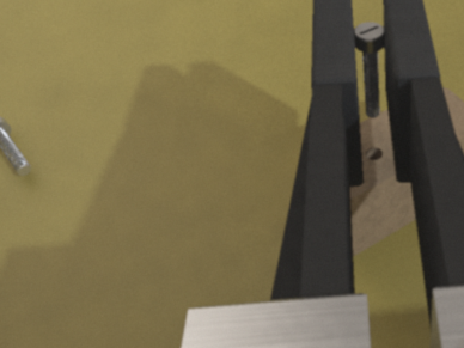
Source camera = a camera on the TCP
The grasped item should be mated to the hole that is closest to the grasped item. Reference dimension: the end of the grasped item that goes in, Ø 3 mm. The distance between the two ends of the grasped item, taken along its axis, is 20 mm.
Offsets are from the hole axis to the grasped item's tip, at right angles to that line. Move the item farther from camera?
No

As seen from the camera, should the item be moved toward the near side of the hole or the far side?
near

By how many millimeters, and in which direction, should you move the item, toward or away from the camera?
5 mm toward the camera
